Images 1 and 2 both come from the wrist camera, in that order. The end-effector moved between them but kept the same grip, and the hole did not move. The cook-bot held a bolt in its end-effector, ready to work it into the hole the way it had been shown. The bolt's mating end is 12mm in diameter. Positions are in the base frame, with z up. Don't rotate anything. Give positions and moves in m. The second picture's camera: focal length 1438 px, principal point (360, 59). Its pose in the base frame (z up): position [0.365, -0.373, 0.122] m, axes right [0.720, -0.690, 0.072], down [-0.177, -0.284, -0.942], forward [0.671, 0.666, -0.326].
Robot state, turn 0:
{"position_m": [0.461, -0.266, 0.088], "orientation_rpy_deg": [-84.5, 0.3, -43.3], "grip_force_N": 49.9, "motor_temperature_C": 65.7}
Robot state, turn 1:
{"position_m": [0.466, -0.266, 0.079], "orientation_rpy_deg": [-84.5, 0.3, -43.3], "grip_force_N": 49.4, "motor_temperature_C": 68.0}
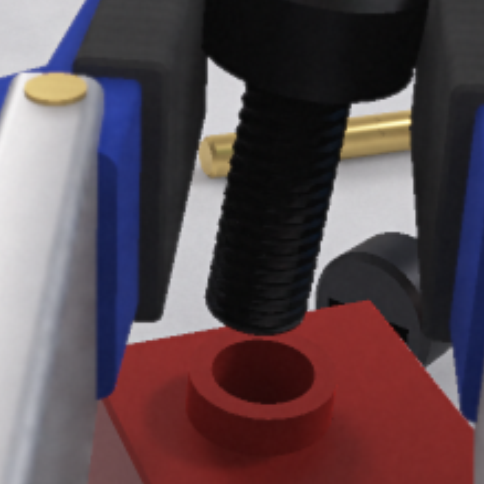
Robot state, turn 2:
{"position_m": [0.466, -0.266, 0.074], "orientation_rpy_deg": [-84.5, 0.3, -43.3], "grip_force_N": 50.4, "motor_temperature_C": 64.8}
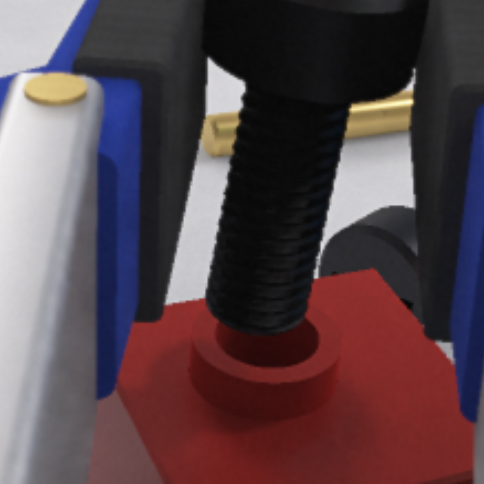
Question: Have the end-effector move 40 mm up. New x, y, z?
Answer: [0.466, -0.266, 0.114]
